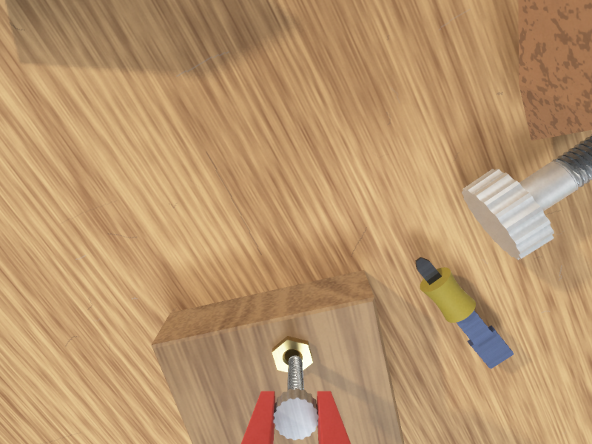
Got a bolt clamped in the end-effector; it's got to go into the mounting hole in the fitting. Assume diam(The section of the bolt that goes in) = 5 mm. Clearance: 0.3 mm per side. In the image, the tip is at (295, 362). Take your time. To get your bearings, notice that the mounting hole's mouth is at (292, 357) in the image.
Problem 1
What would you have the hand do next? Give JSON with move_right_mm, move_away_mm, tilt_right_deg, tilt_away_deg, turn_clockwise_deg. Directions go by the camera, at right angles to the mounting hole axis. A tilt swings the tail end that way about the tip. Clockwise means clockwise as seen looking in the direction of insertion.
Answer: {"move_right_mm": -1.0, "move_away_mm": -0.8, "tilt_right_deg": 0, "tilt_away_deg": 10, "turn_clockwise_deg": 0}
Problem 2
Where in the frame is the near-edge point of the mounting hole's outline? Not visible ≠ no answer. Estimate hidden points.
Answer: (292, 350)
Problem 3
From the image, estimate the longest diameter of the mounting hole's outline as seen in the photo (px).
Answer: 16 px
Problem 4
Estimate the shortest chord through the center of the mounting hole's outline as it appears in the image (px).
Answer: 14 px
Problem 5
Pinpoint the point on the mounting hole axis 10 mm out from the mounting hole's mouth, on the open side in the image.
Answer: (292, 377)
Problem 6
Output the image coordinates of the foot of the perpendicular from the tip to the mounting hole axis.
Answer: (292, 360)
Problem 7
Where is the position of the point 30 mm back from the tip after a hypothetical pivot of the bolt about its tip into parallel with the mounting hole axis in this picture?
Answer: (295, 435)
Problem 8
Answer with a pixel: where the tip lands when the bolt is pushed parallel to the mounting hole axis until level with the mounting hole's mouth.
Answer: (295, 359)
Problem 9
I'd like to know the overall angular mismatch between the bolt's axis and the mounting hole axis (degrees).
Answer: 10°
